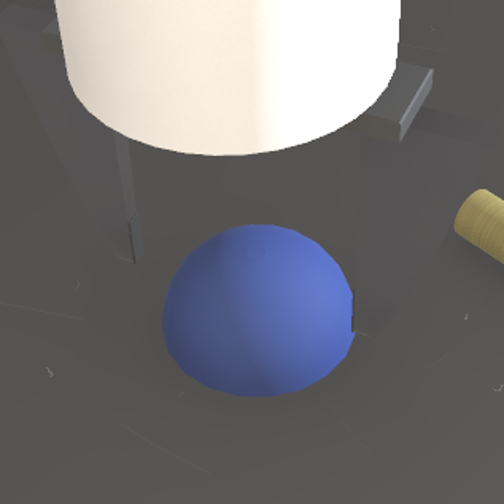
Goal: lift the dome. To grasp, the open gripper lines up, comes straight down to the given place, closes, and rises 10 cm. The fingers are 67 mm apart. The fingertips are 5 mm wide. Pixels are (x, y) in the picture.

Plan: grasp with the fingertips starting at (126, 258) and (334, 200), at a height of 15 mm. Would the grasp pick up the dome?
No
